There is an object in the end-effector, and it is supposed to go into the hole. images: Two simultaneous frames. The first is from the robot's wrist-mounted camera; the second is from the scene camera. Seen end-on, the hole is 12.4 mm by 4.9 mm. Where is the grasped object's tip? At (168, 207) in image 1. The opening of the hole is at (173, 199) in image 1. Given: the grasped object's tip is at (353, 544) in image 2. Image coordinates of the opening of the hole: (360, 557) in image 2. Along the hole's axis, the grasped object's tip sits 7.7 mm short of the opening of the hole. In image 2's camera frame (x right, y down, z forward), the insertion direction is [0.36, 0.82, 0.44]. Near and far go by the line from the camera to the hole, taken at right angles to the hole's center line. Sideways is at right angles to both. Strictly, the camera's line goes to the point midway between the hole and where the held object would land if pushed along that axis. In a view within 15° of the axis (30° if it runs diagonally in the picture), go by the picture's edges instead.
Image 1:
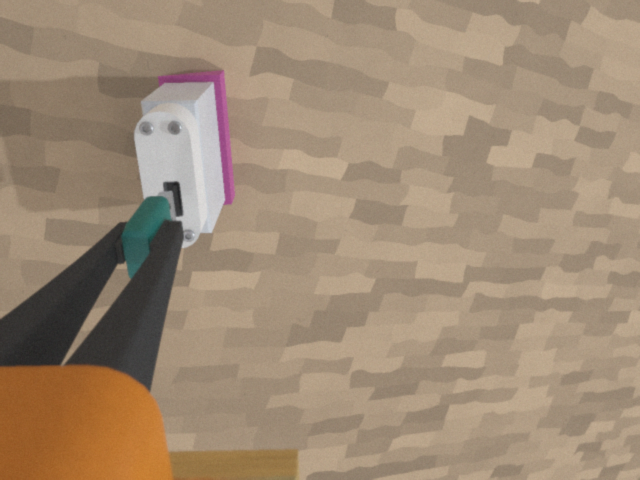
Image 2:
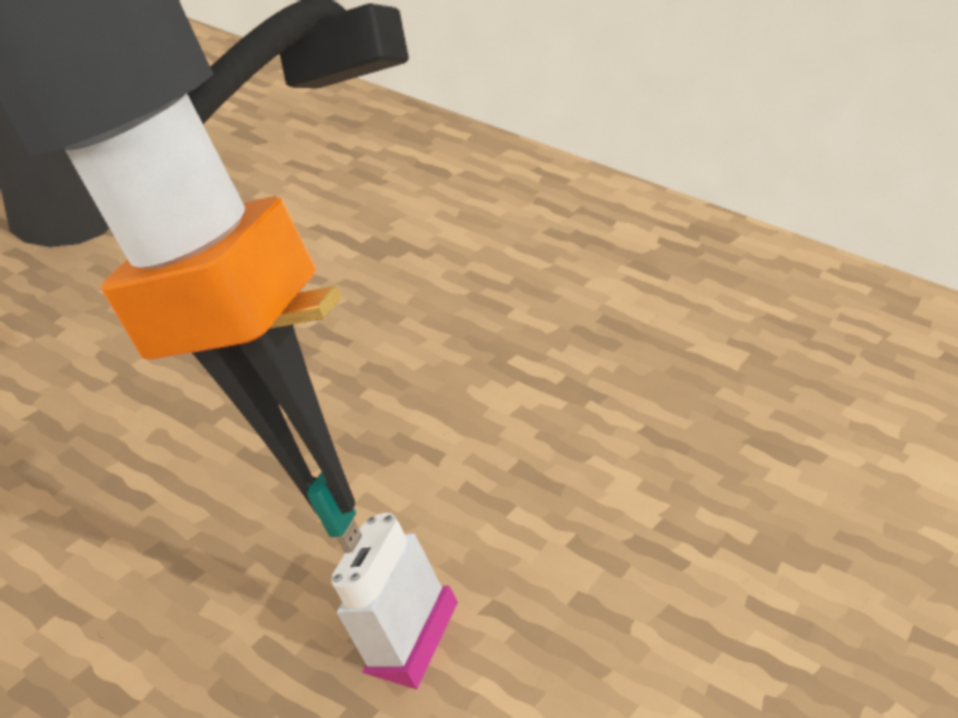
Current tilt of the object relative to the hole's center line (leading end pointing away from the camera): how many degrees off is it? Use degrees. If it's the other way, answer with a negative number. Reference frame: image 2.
0.0
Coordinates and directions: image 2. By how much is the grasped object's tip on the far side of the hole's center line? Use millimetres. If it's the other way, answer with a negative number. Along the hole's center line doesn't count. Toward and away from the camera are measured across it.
0
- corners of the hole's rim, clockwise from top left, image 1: (164, 182), (178, 182), (182, 215), (168, 215)
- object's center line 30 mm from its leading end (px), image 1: (144, 245)
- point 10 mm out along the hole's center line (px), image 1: (166, 210)
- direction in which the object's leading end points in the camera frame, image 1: [0.00, -0.41, 0.91]
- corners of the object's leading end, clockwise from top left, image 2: (355, 536), (363, 535), (352, 553), (344, 553)
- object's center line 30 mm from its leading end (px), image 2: (326, 494)
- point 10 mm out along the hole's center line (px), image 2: (351, 540)
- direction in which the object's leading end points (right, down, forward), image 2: [0.36, 0.82, 0.44]
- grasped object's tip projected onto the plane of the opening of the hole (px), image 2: (360, 557)
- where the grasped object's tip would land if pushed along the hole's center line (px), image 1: (173, 199)
